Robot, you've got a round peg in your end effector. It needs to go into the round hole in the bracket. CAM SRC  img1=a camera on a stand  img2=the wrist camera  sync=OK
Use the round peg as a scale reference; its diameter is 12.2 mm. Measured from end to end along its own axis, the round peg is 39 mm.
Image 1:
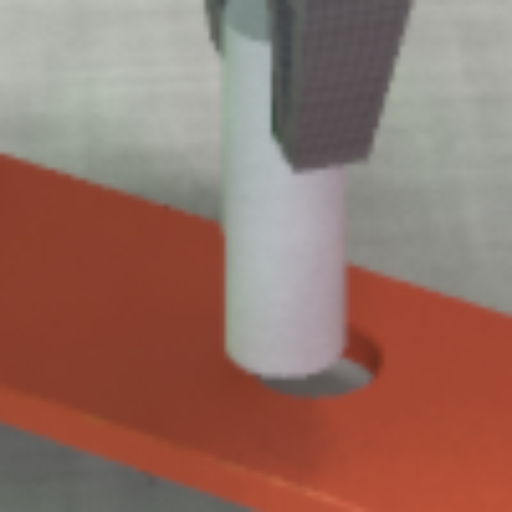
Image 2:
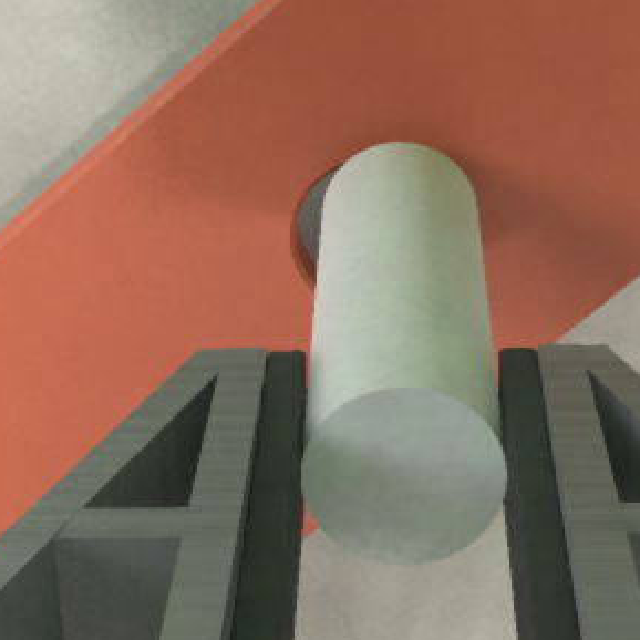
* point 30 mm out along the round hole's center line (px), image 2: [374, 429]
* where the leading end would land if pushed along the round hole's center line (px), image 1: [284, 352]
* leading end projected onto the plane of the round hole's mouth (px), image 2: [399, 208]
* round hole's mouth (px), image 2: [377, 238]
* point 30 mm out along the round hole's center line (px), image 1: [317, 106]
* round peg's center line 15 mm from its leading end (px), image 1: [285, 218]
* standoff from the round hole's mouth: 1.2 mm

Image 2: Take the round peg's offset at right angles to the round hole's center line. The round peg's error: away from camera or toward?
Toward the camera.

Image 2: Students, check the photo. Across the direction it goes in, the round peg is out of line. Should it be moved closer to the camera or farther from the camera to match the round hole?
Farther
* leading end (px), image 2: [400, 214]
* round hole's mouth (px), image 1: [315, 357]

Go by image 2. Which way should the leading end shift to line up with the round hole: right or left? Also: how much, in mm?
1.8 mm left

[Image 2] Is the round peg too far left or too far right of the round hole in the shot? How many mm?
Right, 1.8 mm
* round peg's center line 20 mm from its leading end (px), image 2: [401, 330]
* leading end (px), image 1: [284, 342]

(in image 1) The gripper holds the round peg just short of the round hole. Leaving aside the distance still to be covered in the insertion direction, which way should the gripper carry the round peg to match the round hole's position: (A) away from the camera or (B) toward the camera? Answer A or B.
B

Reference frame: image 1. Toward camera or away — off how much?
0.9 mm away from the camera.
